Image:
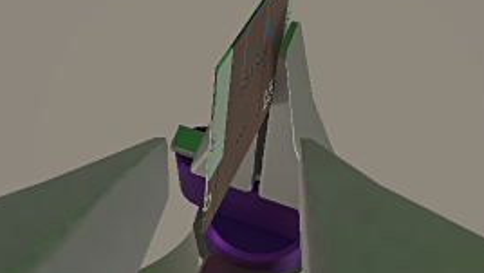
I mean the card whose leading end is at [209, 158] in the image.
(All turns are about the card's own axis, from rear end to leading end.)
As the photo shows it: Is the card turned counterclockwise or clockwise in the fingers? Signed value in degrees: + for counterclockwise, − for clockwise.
+5
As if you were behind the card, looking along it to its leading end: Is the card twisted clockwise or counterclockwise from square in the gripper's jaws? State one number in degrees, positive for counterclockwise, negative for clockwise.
-5
